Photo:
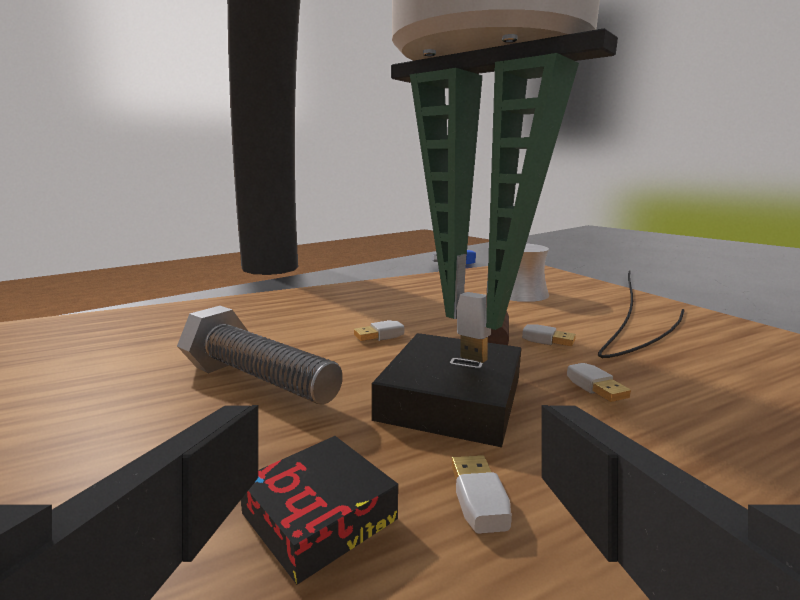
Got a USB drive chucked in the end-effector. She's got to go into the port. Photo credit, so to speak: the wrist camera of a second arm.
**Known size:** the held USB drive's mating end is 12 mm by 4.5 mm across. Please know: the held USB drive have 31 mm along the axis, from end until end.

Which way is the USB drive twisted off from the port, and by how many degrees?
Clockwise, 21°

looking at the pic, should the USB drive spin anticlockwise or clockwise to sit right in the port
anticlockwise

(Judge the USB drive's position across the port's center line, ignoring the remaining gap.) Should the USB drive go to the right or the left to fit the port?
It should go to the left.

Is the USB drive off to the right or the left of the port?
It's off to the right.

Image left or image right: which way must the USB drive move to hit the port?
Image left

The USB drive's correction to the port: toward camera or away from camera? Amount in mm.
Away from camera, 2.4 mm.

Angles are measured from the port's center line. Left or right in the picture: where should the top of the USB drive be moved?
Right

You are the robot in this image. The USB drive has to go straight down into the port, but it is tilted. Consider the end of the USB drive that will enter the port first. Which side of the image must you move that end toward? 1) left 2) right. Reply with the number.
1

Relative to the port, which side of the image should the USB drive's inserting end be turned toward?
Left
